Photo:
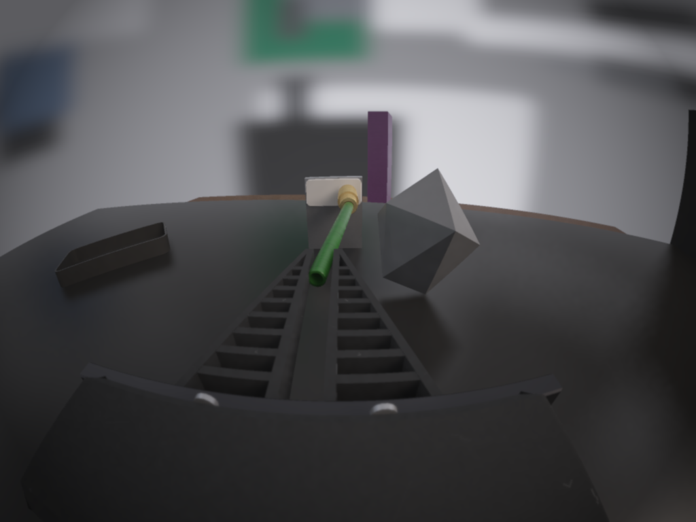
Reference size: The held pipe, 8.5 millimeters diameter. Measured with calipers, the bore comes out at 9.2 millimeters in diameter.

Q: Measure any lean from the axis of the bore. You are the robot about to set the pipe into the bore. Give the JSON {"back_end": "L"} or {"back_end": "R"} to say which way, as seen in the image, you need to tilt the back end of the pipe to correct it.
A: {"back_end": "R"}
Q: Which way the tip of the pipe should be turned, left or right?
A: It should be turned to the left.
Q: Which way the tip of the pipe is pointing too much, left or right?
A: It points too much to the right.
